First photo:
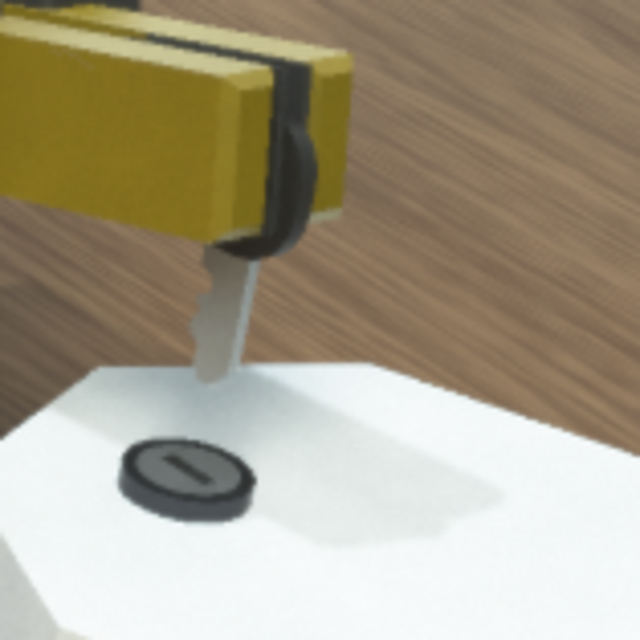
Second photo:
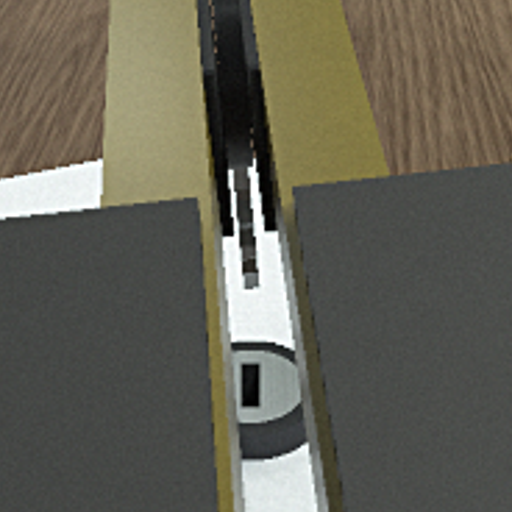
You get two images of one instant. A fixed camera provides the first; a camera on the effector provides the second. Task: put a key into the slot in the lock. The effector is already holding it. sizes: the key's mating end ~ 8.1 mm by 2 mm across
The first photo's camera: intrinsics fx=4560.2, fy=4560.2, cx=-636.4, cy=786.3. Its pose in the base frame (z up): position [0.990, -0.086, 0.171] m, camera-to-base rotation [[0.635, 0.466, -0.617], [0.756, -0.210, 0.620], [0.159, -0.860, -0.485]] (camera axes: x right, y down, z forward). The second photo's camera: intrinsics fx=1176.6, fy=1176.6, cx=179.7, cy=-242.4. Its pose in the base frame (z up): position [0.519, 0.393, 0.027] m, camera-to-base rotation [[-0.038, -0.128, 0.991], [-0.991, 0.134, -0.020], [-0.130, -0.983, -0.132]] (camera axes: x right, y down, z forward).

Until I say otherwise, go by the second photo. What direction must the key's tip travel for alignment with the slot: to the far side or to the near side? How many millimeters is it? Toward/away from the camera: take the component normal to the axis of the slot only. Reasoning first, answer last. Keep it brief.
The second photo: leading end at (251, 282), slot at (250, 385)
The first photo: leading end at (207, 380), slot at (188, 469)
Let g be the gap along the axis, d the offset away from the second photo's camera, and s the offset to the right in the second photo
s ≈ 0.6 mm
In the second photo it looks 11.6 mm out along the axis: 0.81 g + 0.59 d = 11.6
In the first photo it looks 12.1 mm out along the axis: 0.89 g - 0.29 d - 0.34 s = 12.1
Solving: g = 14.0 mm, d = 0.5 mm
Answer: 0.5 mm to the near side

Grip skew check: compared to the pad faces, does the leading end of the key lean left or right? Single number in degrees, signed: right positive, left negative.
-1

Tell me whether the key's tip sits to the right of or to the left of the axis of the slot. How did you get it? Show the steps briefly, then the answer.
Leading end at (251, 282), slot at (250, 385)
Gap along the axis ≈ 13.9 mm
Pushed straight in, it lands at (255, 382)
Its miss has a component of 4.9 px right
Scale that way ≈ 7.72 px/mm
Offset = 4.9 / 7.72 = 0.6 mm
Answer: Right

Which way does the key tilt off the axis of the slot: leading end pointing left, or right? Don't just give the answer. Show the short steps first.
Leading end at (251, 282)
30 mm back along its center line: (230, 66)
If it were straight, that would be at (242, 59)
The difference has a component of 11.9 px left
At about 8.08 px/mm, that's 11.9 / 8.08 = 1.5 mm
Its rear end leans asin(1.5 / 30) = 3° that way, so its leading end points right
Answer: Right

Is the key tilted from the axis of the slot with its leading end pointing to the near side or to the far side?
Far side

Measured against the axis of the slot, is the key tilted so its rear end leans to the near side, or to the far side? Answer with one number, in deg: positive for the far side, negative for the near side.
-3
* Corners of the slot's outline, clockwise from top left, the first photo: (160, 457), (174, 454), (216, 481), (203, 485)
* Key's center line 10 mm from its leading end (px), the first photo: (220, 311)
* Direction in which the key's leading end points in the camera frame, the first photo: [-0.09, 0.88, 0.46]
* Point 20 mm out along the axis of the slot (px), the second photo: (244, 241)
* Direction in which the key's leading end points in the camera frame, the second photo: [0.10, 0.98, 0.20]
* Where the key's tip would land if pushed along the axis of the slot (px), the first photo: (187, 472)

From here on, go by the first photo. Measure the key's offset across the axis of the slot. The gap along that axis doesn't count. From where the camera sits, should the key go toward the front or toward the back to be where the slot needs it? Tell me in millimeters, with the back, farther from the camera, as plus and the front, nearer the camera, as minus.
+0.8 mm

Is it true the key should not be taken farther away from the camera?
No
